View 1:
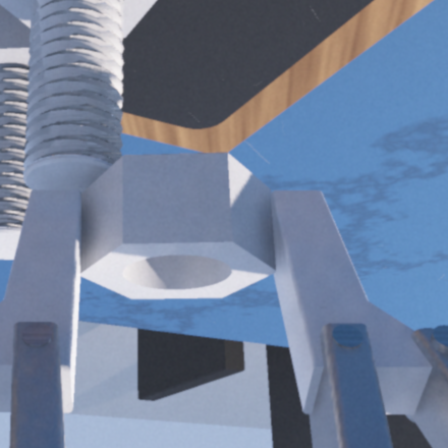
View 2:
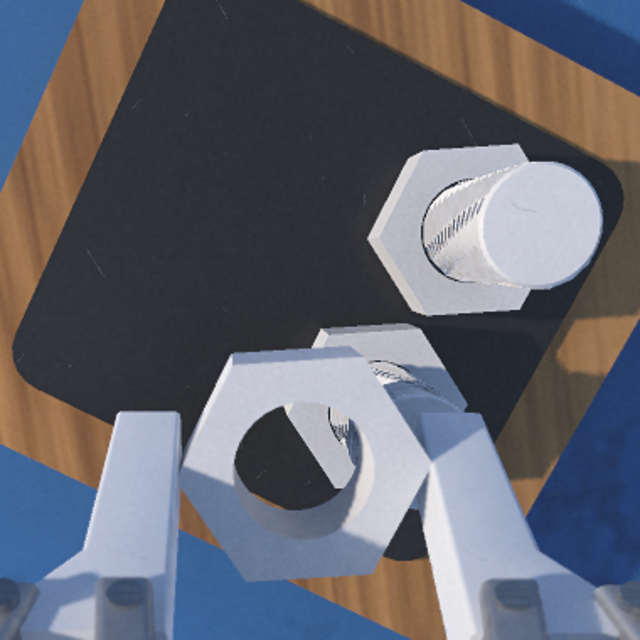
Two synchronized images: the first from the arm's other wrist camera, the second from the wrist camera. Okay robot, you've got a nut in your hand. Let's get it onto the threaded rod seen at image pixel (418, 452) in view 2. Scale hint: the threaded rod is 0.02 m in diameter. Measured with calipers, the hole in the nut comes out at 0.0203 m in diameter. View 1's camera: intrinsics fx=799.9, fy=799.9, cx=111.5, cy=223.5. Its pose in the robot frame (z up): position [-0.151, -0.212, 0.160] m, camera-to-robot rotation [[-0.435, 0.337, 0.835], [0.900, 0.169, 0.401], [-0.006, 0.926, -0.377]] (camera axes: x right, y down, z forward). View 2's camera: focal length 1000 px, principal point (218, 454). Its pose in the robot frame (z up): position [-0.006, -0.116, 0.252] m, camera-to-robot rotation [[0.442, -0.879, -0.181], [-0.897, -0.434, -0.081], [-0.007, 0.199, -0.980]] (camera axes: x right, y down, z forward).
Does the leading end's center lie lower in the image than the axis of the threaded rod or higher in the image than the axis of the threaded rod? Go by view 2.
higher
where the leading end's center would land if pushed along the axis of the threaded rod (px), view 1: (174, 184)
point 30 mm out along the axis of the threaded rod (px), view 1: (68, 333)
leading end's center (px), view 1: (174, 190)
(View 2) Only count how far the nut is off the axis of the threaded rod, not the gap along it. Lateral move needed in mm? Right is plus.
20 mm
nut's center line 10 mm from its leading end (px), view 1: (176, 238)
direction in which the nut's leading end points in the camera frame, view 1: [0.01, -0.93, 0.38]
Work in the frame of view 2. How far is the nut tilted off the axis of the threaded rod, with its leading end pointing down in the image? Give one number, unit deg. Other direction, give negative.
0
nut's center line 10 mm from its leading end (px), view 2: (300, 461)
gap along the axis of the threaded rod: 1 mm
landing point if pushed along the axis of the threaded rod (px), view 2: (295, 447)
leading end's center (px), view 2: (295, 449)
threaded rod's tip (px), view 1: (72, 182)
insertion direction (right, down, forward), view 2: [0.01, -0.20, 0.98]
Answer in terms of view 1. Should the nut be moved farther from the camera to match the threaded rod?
No
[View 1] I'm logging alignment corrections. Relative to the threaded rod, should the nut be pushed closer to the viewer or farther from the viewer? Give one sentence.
It should be pushed closer to the viewer.
